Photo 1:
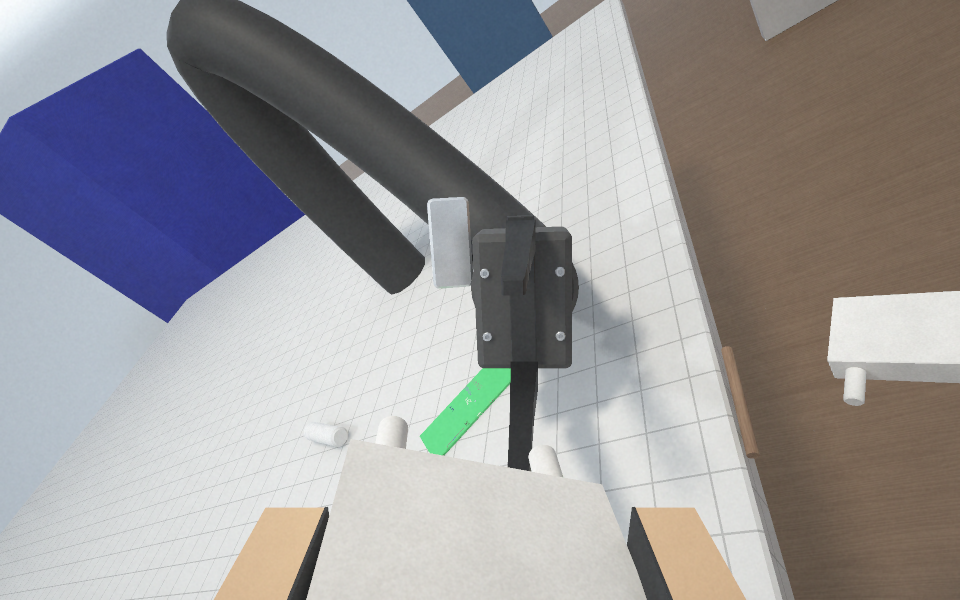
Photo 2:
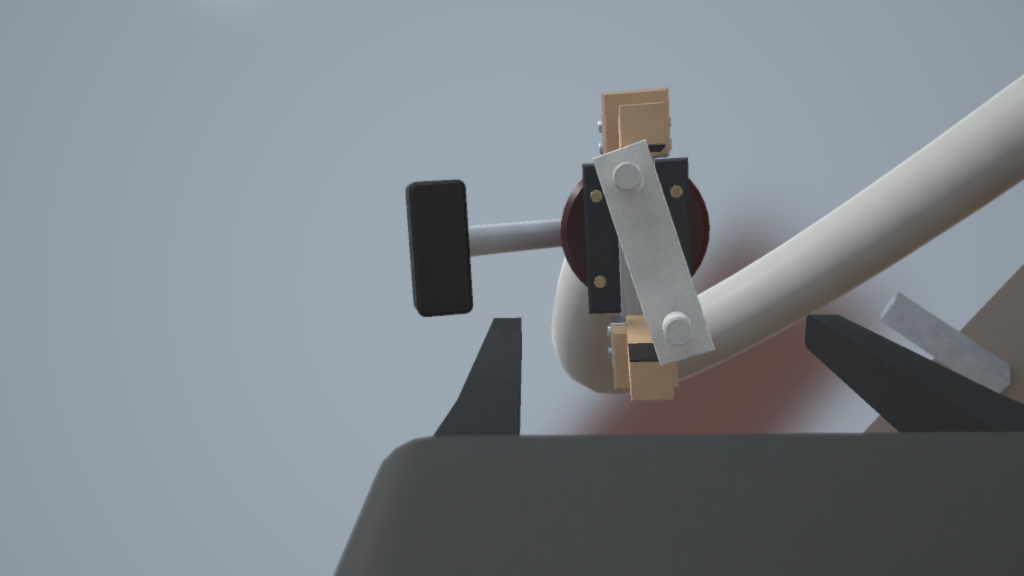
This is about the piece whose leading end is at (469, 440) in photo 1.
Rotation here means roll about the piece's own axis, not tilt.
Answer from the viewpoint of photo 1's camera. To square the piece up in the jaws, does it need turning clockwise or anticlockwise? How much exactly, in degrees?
anticlockwise, 16°
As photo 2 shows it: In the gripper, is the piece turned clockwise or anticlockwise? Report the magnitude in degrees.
anticlockwise, 16°
